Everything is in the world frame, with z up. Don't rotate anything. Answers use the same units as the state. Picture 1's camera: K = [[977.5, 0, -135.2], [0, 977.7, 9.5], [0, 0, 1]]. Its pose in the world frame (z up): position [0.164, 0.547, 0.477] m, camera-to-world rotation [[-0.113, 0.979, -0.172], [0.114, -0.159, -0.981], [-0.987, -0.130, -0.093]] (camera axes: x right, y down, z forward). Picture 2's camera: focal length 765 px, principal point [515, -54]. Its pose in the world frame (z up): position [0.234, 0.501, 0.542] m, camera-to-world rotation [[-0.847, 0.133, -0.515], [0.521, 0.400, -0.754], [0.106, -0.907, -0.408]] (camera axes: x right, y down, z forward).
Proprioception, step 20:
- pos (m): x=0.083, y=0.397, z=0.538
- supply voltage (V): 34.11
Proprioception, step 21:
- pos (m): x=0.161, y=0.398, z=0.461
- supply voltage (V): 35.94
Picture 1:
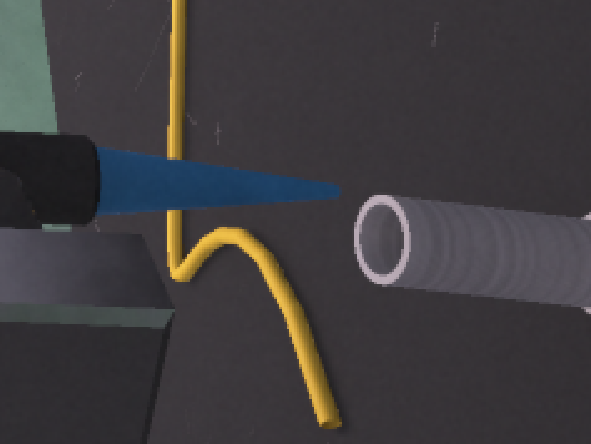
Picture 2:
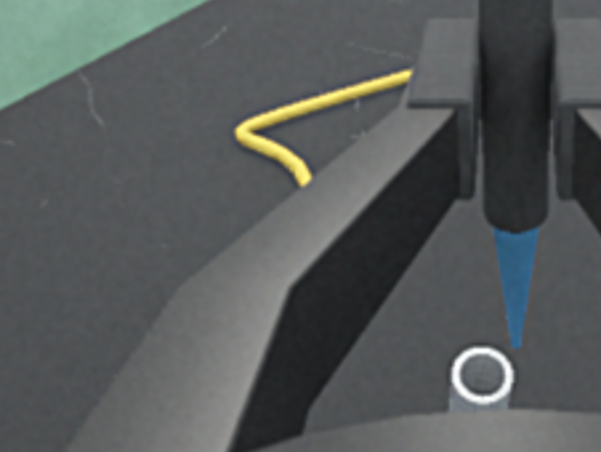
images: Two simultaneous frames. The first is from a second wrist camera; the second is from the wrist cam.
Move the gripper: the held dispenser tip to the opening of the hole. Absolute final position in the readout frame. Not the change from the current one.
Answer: x=0.167, y=0.395, z=0.452

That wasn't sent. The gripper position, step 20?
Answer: x=0.083, y=0.397, z=0.538
